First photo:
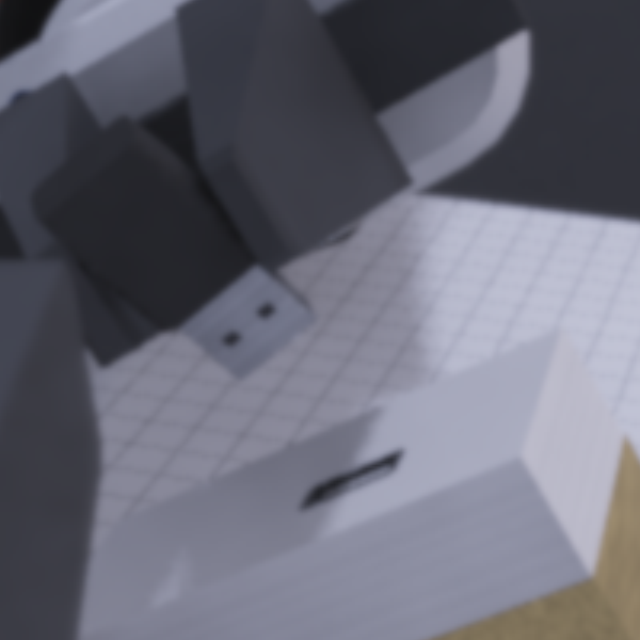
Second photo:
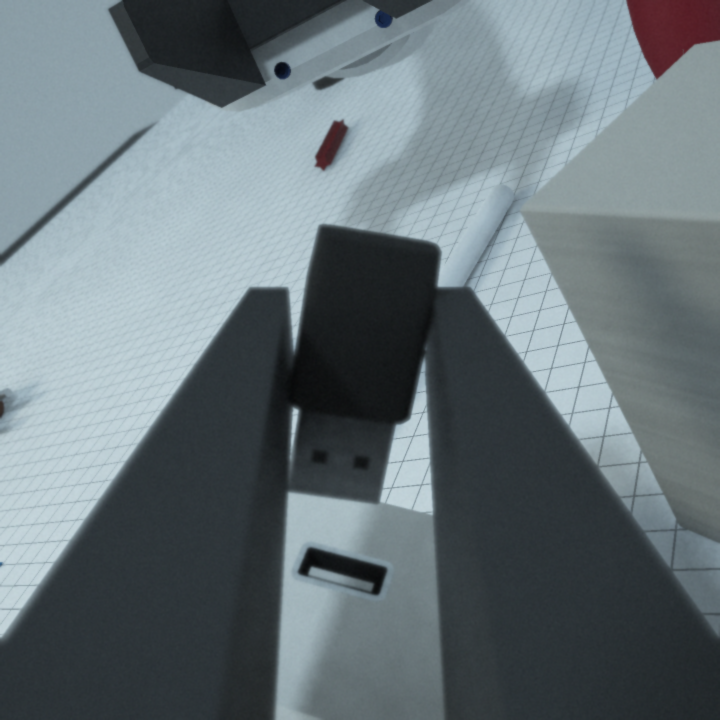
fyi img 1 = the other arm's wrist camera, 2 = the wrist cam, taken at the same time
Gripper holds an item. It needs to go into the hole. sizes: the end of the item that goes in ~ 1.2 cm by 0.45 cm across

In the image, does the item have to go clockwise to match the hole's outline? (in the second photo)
Yes.
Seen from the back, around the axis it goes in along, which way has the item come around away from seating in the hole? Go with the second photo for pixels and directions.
Counterclockwise
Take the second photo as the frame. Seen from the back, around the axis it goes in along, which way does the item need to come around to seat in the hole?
Clockwise
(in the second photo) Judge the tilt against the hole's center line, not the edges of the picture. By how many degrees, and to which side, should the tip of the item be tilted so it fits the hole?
10.9° to the right
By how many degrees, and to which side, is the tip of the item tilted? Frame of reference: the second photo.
10.9° to the left
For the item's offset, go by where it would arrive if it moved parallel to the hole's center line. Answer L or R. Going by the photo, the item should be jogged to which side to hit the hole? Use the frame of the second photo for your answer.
R
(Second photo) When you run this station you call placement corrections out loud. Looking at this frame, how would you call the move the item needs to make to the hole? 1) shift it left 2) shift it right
2
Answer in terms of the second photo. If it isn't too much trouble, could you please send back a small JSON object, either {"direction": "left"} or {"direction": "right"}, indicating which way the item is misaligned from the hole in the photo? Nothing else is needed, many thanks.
{"direction": "left"}
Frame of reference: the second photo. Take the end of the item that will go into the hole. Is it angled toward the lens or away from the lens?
Toward the lens
